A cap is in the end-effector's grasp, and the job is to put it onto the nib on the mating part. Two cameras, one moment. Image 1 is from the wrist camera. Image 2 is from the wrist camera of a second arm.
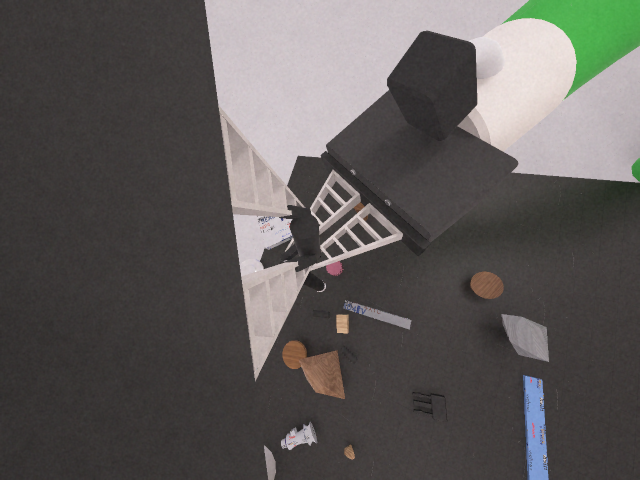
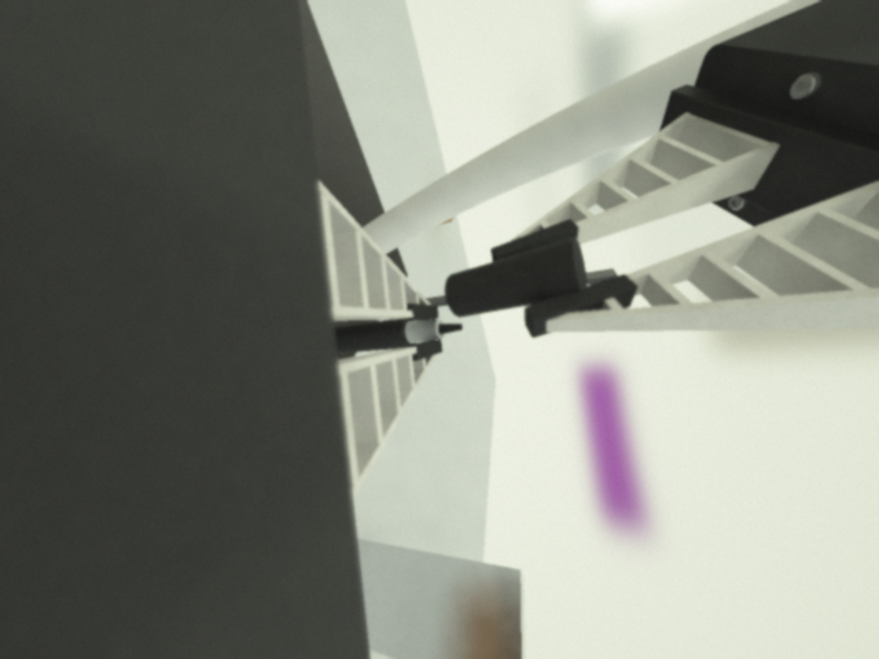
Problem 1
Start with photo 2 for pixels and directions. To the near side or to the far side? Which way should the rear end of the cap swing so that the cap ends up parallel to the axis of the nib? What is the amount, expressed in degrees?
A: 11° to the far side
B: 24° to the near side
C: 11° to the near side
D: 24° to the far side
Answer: A
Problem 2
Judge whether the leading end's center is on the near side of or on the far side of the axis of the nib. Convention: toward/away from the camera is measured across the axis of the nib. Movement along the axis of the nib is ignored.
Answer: near side
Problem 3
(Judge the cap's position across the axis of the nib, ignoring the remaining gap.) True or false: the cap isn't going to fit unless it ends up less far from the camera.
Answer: False
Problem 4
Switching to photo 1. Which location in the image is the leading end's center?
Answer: (309, 252)
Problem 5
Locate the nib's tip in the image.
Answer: (281, 262)
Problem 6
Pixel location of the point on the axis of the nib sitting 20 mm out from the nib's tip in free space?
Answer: (269, 255)
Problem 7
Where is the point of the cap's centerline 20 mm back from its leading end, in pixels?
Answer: (307, 239)
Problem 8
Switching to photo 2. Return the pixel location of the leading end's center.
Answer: (456, 295)
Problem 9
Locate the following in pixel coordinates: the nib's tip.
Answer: (461, 326)
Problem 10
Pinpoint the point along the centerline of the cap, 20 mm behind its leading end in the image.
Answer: (516, 281)
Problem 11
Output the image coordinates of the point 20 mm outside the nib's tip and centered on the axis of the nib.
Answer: (512, 321)
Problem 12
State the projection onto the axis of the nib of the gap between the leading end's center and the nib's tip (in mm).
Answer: 7.0 mm
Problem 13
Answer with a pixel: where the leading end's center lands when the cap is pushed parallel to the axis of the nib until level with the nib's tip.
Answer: (437, 298)
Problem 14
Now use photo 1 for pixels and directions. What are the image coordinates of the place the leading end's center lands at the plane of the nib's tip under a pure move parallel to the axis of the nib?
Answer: (312, 255)
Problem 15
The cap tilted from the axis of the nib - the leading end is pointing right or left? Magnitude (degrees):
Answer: left, 11°
